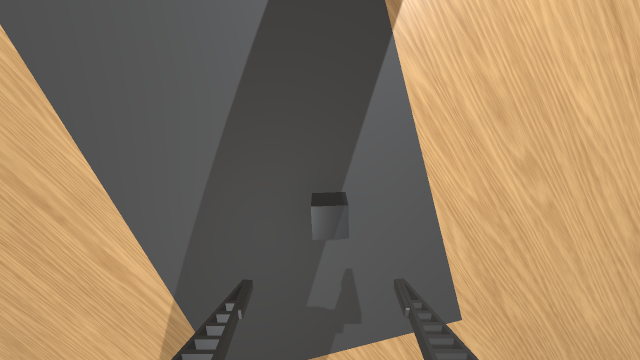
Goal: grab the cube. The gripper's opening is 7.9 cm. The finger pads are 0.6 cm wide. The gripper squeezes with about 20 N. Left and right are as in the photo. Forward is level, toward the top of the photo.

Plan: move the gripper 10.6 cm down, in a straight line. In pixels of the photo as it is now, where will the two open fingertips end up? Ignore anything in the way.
(280, 207) and (365, 206)

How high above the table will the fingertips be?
-0.6 cm

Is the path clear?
No.
